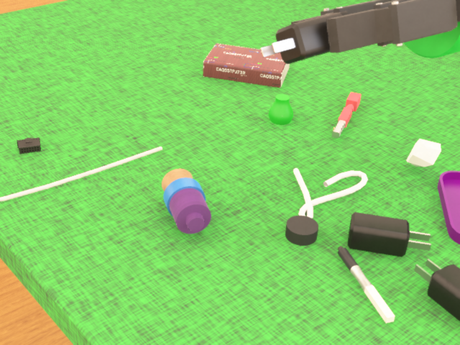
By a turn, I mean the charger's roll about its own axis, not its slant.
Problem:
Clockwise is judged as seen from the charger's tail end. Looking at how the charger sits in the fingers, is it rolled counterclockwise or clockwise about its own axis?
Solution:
Clockwise

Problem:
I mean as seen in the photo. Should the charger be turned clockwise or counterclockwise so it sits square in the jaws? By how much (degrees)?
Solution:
Clockwise, 11°
